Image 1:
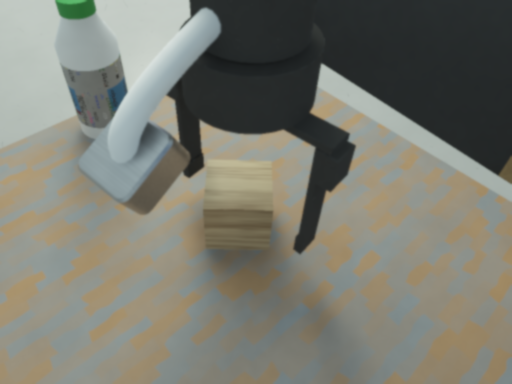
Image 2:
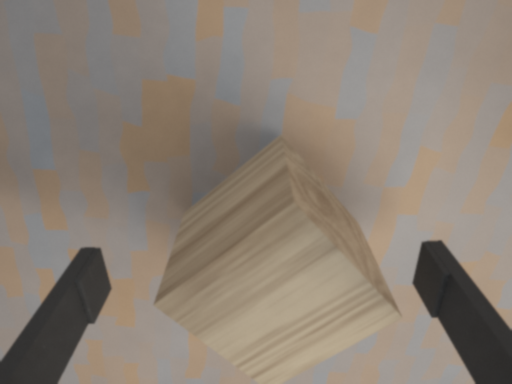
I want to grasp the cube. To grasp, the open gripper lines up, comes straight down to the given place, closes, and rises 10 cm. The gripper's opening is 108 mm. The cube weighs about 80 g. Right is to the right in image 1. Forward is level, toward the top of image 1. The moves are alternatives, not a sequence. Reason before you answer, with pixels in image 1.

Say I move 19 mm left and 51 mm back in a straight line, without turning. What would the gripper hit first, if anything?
Path of the gripper's tip: (245, 205) to (217, 258)
Height above the table: 27 mm to 27 mm
Nothing is in the way.
Answer: Nothing

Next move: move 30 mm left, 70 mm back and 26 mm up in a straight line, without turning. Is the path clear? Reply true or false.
Path of the gripper's tip: (245, 205) to (197, 261)
Height above the table: 27 mm to 53 mm
Nothing is in the way.
Answer: true

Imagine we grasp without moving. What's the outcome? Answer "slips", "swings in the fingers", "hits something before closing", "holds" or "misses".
Open fingertips: (197, 173) and (300, 241)
Their height above the table: 27 mm
Way in: clear.
The fingers overlap it by 24 mm from their tips.
Width at the pads: 71 mm
Once gripped, the pads press on it head-on.
Weight: about 80 g
Center of mass: (238, 205), 3 mm horizontally from the middle of where it's gripped
The pads can hold that.
Answer: holds

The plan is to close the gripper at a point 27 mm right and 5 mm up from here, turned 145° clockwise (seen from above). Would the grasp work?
Open fingertips: (212, 195) and (347, 208)
Their height above the table: 32 mm
Way in: a finger hits the cube at (207, 188).
Answer: No
